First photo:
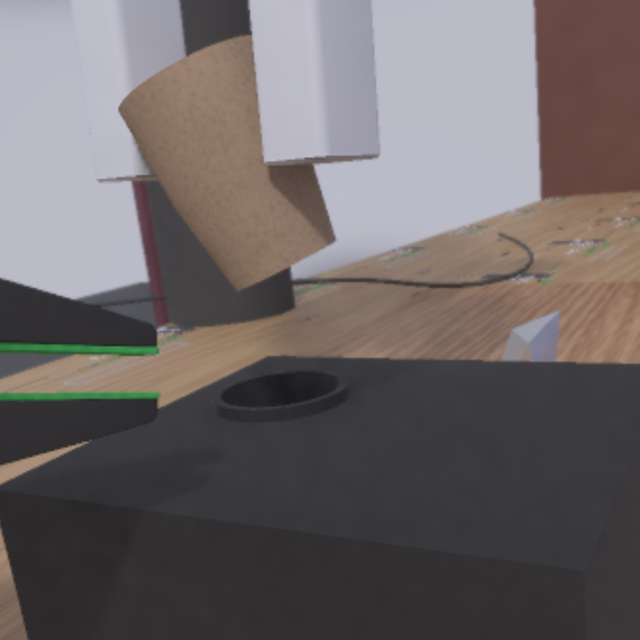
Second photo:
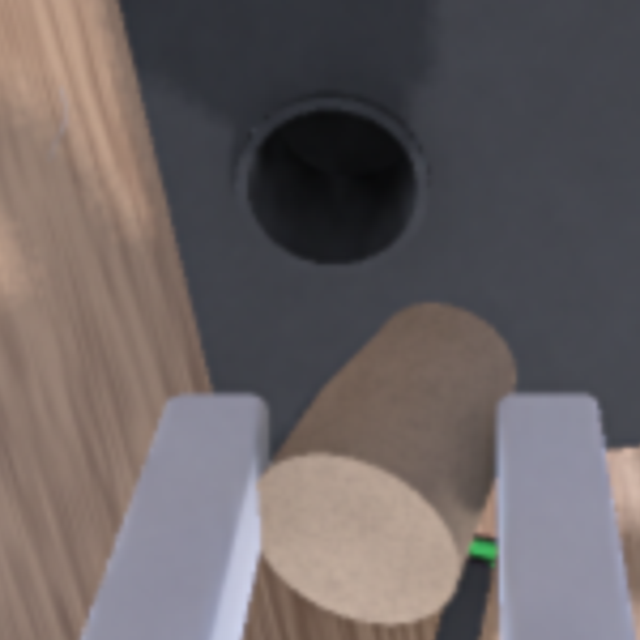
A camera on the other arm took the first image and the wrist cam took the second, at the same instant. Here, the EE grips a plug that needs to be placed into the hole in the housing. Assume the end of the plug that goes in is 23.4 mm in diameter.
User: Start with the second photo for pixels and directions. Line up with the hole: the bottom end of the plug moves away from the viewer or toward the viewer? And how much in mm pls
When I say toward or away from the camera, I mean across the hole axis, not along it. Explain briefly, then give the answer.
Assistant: The second photo: leading end at [447, 361], hole at [332, 188]
The first photo: leading end at [286, 265], hole at [280, 388]
Let g be the gap along the axis, d the offset away from the second photo's camera, and s the offset to the right in the second photo
s ≈ 17.8 mm
In the second photo it looks 18.7 mm out along the axis: 0.41 g + 0.91 d - 0.09 s = 18.7
In the first photo it looks 19.7 mm out along the axis: 0.96 g - 0.17 d - 0.2 s = 19.7
Solving: g = 26.1 mm, d = 10.6 mm
So: 10.6 mm toward

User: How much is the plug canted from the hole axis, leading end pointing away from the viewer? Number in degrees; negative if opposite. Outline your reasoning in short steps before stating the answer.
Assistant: If it were straight, the plug would be seen about 30° from end-on
It's seen about 43° from end-on
Its rear end leans 43 - 30 = 13° away from the viewer, so its leading end points toward the viewer
So: -13

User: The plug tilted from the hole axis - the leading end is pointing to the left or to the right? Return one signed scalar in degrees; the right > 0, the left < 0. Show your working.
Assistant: Leading end at [447, 361]
30 mm back along its center line: [360, 527]
If it were straight, that would be at [443, 499]
The difference has a component of 78.3 px to the left
At about 9.05 px/mm, that's 78.3 / 9.05 = 8.7 mm
Its rear end leans asin(8.7 / 30) = 17° that way, so its leading end points to the right
So: 17
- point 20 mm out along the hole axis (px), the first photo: [267, 286]
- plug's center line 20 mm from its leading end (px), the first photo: [228, 150]
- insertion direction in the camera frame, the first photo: [0.10, 0.95, 0.28]
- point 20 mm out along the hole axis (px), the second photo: [319, 251]
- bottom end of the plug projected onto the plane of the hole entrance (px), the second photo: [450, 270]
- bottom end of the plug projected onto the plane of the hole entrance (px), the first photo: [305, 416]

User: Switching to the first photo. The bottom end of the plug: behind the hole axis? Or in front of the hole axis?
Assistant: in front

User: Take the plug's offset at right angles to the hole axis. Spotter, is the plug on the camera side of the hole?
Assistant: Yes

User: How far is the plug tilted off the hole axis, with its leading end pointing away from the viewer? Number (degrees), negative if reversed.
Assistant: -5

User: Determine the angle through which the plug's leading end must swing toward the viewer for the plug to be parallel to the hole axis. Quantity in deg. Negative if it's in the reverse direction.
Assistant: -5

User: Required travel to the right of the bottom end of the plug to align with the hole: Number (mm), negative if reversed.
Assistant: -3.8

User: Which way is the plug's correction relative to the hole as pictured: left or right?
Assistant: Left
